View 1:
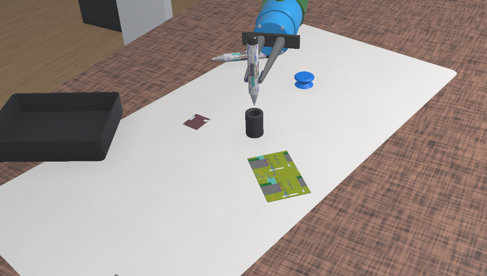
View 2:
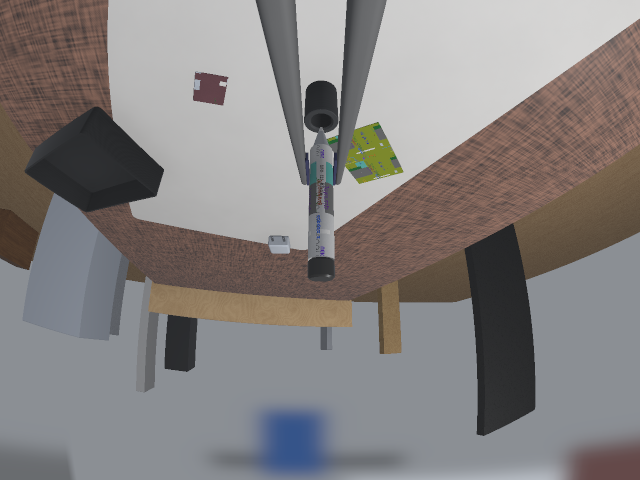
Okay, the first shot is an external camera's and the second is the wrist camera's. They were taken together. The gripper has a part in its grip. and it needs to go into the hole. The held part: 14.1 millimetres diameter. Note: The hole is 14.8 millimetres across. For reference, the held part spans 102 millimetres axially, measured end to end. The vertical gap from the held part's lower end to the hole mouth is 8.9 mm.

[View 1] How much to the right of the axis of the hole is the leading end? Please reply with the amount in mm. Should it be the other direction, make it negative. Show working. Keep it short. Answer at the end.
Leading end at (254, 105), hole at (254, 112)
Gap along the axis ≈ 8.9 mm
Pushed straight in, it lands at (254, 111)
Its miss has a component of 0.6 px to the right
Scale that way ≈ 0.74 px/mm
Offset = 0.6 / 0.74 = 0.8 mm
Answer: 0.8

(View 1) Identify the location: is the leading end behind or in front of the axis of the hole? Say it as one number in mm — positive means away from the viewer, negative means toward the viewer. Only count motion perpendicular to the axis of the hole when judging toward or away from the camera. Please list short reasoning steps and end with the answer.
View 1: leading end at (254, 105), hole at (254, 112)
View 2: leading end at (321, 127), hole at (321, 122)
Let g be the gap along the axis, d the offset away from view 1's camera, and s the offset to the right in view 1
s ≈ 0.7 mm
In view 1 it looks 9.4 mm out along the axis: 0.84 g + 0.55 d = 9.4
In view 2 it looks 3.7 mm out along the axis: 0.7 g - 0.69 d - 0.16 s = 3.7
Solving: g = 8.9 mm, d = 3.5 mm
Answer: 3.5

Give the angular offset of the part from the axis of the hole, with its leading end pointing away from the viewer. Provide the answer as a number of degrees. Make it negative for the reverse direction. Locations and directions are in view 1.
1

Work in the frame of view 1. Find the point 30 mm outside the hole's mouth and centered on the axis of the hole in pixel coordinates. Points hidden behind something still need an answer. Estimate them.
(253, 93)

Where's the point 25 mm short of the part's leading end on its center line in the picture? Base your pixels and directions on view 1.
(253, 89)

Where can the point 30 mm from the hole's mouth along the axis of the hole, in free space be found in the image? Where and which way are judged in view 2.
(321, 154)

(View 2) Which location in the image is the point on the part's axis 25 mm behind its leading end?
(321, 156)

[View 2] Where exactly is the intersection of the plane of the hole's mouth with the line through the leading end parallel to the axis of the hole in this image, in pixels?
(321, 118)

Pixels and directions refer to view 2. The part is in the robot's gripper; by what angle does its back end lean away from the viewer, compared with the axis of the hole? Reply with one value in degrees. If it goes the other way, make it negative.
1

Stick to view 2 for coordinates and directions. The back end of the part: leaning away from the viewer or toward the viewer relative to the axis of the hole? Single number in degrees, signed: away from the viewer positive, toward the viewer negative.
1
